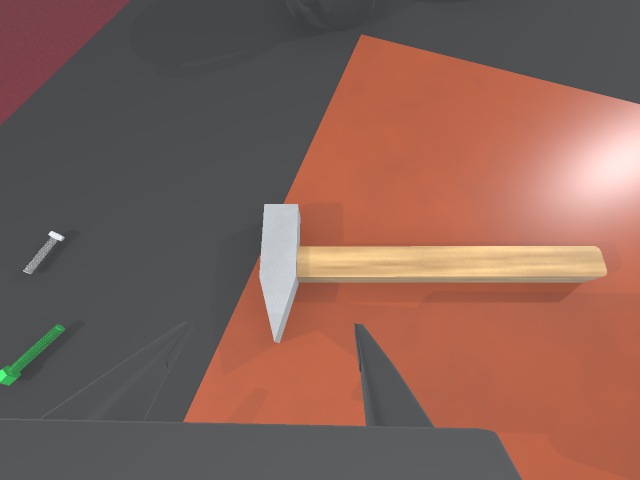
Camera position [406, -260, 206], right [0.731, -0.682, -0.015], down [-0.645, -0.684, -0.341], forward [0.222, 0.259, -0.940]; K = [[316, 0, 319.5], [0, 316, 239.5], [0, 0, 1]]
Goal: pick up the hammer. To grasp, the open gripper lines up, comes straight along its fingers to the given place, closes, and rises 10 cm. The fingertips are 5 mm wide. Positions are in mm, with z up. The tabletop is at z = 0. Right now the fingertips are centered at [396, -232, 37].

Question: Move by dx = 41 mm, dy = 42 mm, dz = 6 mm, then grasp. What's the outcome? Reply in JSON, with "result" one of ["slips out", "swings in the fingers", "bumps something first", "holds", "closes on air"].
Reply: {"result": "closes on air"}

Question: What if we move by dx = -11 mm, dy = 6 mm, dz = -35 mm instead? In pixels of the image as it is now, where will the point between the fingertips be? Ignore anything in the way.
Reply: [262, 337]

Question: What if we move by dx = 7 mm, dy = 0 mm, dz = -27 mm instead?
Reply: [289, 321]

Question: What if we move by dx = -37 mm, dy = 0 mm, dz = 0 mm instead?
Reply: [215, 379]

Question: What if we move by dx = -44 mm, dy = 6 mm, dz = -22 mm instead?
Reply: [211, 377]

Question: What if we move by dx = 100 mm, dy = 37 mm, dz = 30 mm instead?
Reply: [363, 135]

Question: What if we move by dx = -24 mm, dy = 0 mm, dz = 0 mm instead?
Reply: [237, 359]

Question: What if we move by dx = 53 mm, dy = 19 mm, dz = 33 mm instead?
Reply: [322, 210]
